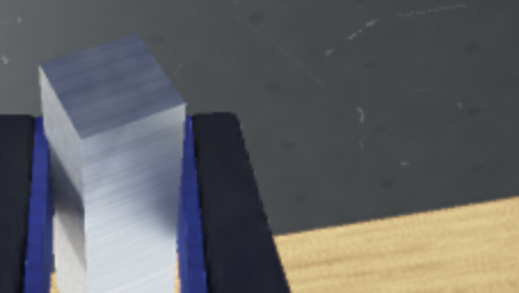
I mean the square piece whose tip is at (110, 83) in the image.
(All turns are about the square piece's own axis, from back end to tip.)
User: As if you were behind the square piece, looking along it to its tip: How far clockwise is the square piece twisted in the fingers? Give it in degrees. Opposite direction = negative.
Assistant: 24
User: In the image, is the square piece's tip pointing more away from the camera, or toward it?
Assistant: Toward
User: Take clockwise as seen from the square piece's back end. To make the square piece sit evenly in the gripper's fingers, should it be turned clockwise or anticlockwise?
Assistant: Anticlockwise
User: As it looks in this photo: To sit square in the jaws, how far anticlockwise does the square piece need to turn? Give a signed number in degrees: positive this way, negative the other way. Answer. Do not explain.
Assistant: -24
